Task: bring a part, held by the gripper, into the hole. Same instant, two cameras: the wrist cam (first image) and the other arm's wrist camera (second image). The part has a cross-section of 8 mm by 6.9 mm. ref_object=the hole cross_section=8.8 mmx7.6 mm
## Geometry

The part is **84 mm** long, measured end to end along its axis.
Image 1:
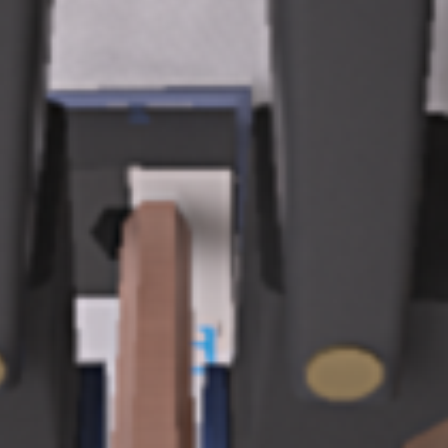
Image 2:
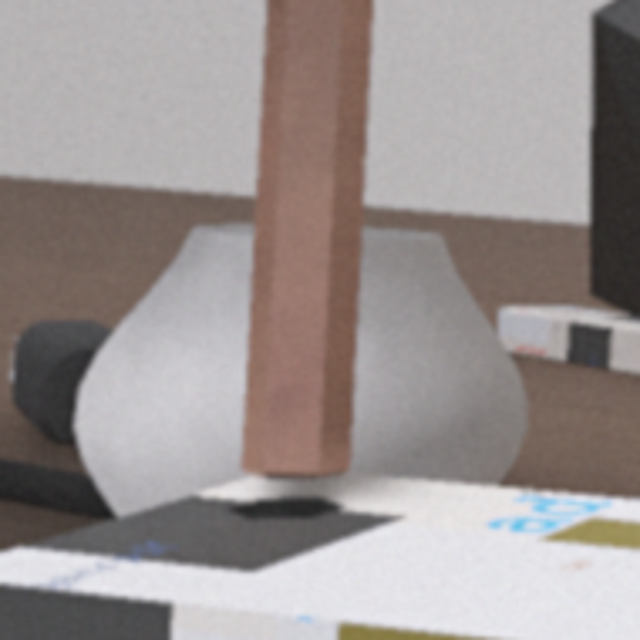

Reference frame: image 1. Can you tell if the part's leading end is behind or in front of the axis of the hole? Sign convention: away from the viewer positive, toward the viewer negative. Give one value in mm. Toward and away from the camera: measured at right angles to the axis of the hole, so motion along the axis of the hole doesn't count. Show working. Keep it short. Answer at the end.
Image 1: leading end at (157,224), hole at (124,233)
Image 2: leading end at (295,475), hole at (286,508)
Let g be the gap along the axis, d the offset away from image 1's camera, and s the offset to the right in image 1
s ≈ 3.6 mm
In image 1 it looks -1.8 mm out along the axis: 0.51 g + 0.86 d - 0.02 s = -1.8
In image 2 it looks 2.4 mm out along the axis: 0.98 g - 0.15 d + 0.14 s = 2.4
Solving: g = 1.5 mm, d = -2.9 mm
Answer: -2.9

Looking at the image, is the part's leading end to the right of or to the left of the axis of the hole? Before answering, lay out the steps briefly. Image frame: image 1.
Leading end at (157,224), hole at (124,233)
Gap along the axis ≈ 1.5 mm
Pushed straight in, it lands at (158,219)
Its miss has a component of 30.0 px to the right
Scale that way ≈ 8.23 px/mm
Offset = 30.0 / 8.23 = 3.6 mm
Answer: right

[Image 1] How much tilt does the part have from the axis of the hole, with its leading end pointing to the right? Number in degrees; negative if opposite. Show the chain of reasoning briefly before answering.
Leading end at (157,224)
30 mm back along its center line: (155,358)
If it were straight, that would be at (130,366)
The difference has a component of 22.5 px to the right
At about 9.71 px/mm, that's 22.5 / 9.71 = 2.3 mm
Its back end leans asin(2.3 / 30) = 4° that way, so its leading end points to the left
Answer: -4

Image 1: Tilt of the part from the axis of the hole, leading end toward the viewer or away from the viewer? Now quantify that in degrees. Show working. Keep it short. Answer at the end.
If it were straight, the part would be seen about 30° from end-on
It's seen about 27° from end-on
Its back end leans 30 - 27 = 3° toward the viewer, so its leading end points away from the viewer
Answer: 3 deg away

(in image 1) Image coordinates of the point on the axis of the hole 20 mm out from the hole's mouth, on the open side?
(104,321)

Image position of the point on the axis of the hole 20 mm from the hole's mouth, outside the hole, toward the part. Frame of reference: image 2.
(295,235)

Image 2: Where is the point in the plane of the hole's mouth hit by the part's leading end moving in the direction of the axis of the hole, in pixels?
(294,495)

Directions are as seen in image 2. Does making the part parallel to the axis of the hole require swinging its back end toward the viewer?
yes

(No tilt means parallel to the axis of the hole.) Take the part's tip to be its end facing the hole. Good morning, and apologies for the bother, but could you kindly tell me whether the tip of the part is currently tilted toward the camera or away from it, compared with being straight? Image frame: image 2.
Toward
